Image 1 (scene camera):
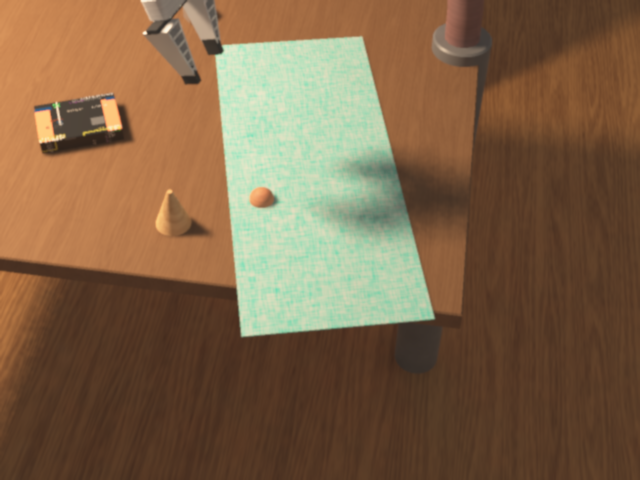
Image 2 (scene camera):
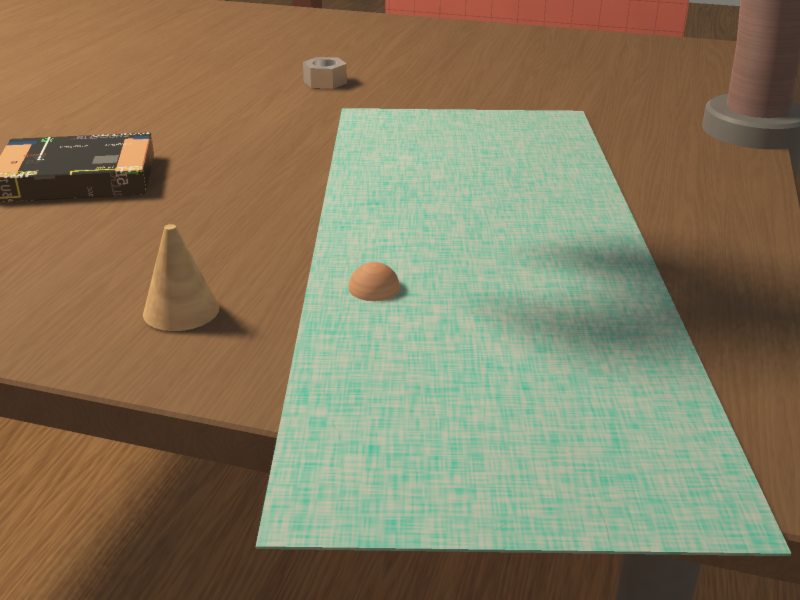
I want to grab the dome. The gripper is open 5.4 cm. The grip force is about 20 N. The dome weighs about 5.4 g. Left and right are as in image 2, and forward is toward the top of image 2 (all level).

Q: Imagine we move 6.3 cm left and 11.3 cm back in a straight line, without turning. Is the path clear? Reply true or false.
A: true
